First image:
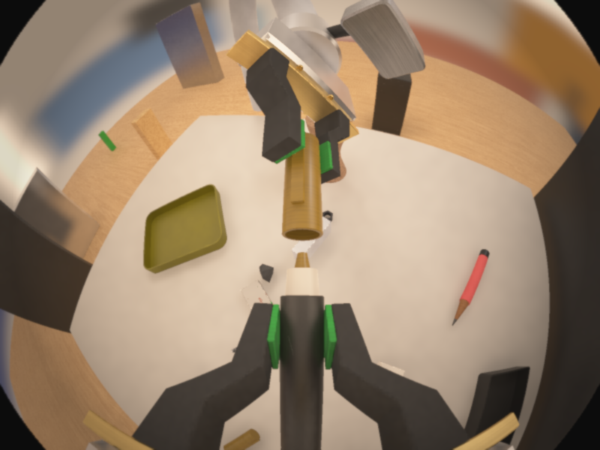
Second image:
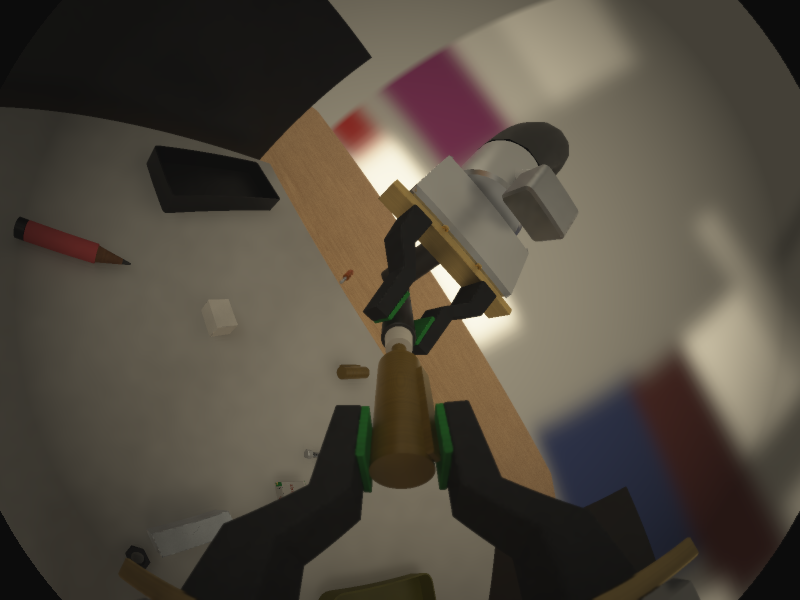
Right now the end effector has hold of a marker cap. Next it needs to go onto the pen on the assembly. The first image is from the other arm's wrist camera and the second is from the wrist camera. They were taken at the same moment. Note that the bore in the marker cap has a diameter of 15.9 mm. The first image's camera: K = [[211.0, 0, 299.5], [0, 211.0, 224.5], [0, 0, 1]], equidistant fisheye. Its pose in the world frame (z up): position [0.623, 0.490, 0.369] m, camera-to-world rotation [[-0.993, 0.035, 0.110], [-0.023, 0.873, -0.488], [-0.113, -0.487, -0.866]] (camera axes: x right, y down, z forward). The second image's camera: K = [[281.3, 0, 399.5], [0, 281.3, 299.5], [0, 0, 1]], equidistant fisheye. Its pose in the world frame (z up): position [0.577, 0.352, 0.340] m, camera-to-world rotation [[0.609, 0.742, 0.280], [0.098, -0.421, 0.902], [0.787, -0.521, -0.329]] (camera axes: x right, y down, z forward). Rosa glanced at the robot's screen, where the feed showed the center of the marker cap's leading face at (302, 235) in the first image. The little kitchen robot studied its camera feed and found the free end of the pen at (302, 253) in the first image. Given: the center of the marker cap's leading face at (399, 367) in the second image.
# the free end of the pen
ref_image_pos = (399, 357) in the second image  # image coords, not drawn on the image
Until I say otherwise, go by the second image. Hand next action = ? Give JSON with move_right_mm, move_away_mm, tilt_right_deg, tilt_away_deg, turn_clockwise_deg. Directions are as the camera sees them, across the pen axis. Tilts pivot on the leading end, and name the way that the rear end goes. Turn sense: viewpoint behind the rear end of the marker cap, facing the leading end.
{"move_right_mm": 0.0, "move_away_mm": 0.0, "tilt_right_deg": 0, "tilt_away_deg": 0, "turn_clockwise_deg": 0}
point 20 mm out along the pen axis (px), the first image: (302, 211)
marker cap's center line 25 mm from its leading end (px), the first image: (302, 187)
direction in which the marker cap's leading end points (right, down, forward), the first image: [-0.01, 0.93, -0.36]
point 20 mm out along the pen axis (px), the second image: (399, 383)
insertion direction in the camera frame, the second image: [-0.02, -0.34, 0.94]
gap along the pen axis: 8.3 mm
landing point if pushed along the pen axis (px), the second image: (399, 357)
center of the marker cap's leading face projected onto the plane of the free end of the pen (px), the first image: (302, 253)
